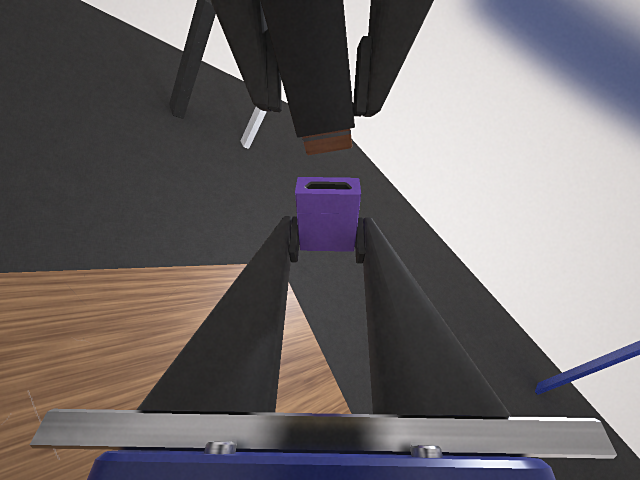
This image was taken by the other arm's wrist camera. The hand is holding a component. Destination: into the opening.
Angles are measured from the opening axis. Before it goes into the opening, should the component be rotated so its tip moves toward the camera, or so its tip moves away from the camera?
It should be rotated so its tip moves toward the camera.

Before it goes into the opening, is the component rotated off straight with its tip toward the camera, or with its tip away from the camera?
It's rotated with its tip away from the camera.

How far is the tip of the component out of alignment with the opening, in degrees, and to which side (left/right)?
10 degrees, right

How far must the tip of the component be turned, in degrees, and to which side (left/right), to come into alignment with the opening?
10 degrees, left

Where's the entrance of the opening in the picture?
[328, 185]

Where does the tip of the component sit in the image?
[329, 149]

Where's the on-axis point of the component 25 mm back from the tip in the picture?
[309, 36]

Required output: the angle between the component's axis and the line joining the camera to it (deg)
60°

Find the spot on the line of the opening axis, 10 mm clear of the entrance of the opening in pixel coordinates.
[328, 153]

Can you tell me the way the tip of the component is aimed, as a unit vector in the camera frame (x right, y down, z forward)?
[0.17, 0.65, 0.74]

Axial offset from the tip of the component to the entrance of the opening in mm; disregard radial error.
11.2 mm

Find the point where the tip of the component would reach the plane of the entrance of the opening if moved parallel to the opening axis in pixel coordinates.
[328, 185]
